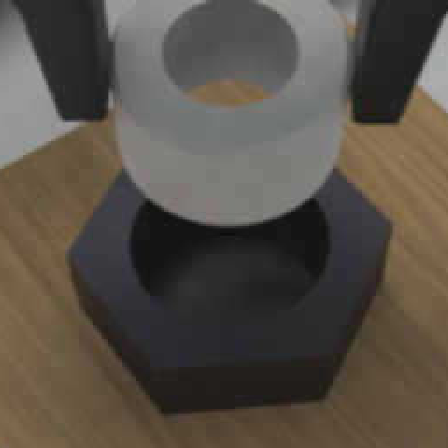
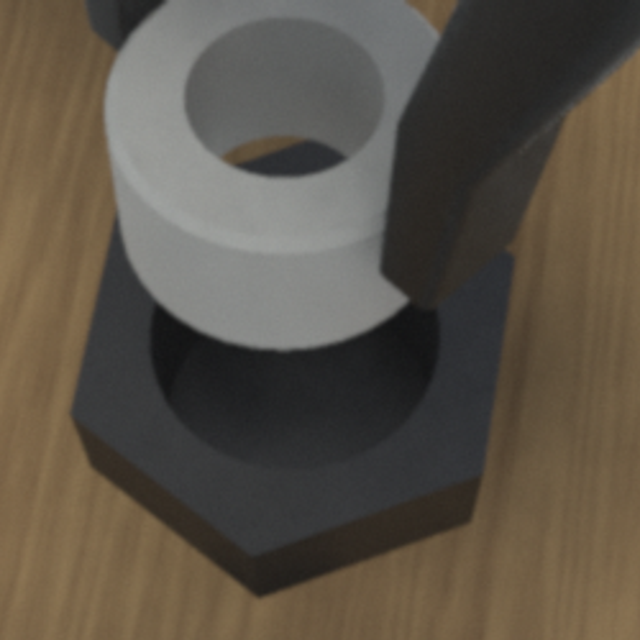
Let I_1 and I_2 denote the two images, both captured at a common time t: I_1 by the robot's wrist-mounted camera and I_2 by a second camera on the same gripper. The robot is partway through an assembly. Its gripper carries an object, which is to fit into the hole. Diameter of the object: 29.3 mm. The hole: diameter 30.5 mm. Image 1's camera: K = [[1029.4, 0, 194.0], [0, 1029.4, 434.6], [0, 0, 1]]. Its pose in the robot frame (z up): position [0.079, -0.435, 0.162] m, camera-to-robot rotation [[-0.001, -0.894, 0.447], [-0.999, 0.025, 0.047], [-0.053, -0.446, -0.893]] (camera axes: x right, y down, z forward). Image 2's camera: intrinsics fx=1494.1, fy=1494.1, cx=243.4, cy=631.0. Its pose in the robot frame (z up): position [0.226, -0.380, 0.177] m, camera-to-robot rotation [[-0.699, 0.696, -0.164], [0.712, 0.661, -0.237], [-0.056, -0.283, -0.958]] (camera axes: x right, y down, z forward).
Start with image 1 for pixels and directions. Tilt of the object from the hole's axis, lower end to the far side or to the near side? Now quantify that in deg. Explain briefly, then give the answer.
If it were straight, the object would be seen about 43° from end-on
It's seen about 38° from end-on
Its tail end leans 43 - 38 = 5° to the near side, so its lower end points to the far side
Answer: 5 degrees to the far side
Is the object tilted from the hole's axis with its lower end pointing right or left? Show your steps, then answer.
Lower end at (228, 130)
10 mm back along its center line: (230, 77)
If it were straight, that would be at (227, 71)
The difference has a component of 2.7 px right
At about 8.2 px/mm, that's 2.7 / 8.2 = 0.3 mm
Its tail end leans asin(0.3 / 10) = 2° that way, so its lower end points left
Answer: left
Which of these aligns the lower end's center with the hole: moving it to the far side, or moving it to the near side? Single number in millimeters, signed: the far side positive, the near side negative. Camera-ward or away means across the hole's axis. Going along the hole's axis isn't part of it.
-0.1
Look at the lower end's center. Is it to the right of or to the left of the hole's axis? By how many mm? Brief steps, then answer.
Lower end at (228, 130), hole at (229, 239)
Gap along the axis ≈ 23.3 mm
Pushed straight in, it lands at (232, 239)
Its miss has a component of 3.5 px right
Scale that way ≈ 6.62 px/mm
Offset = 3.5 / 6.62 = 0.5 mm
Answer: 0.5 mm right
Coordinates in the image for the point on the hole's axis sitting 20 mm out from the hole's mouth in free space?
(225, 147)
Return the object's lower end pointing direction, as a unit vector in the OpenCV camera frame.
[0.02, 0.37, 0.93]
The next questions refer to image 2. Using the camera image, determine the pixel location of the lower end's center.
(283, 208)
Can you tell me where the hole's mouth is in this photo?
(294, 334)
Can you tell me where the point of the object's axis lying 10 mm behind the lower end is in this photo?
(283, 133)
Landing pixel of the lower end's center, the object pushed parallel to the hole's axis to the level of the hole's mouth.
(290, 332)
